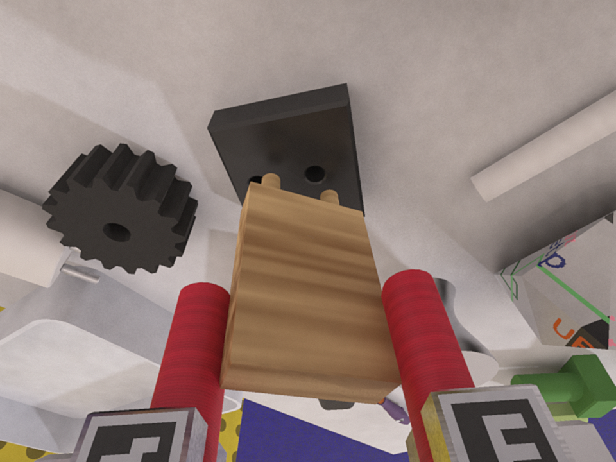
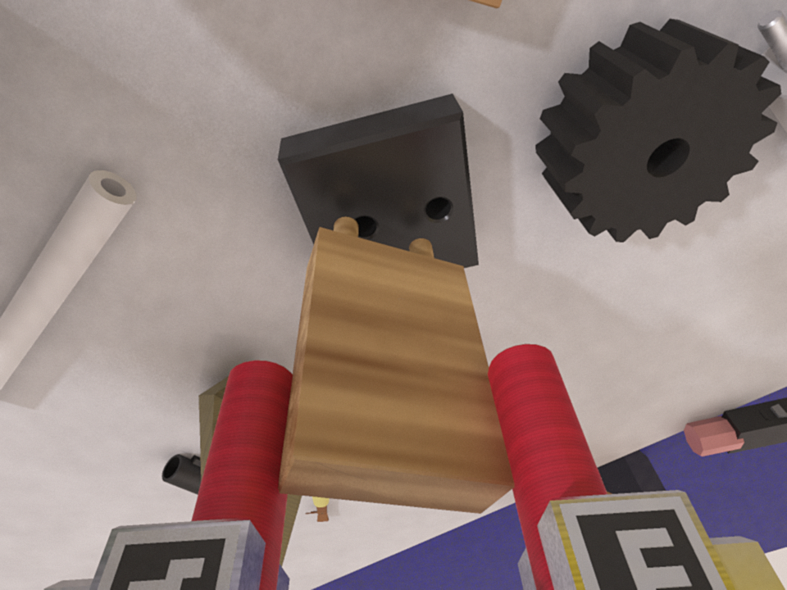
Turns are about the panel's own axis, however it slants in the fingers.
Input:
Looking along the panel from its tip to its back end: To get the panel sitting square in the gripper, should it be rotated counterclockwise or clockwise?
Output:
clockwise
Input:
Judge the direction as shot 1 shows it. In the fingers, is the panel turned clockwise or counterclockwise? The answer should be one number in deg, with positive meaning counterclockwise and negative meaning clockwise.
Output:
-23
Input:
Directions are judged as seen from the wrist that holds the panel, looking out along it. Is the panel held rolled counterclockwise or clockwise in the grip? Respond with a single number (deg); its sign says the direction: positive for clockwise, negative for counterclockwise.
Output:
23
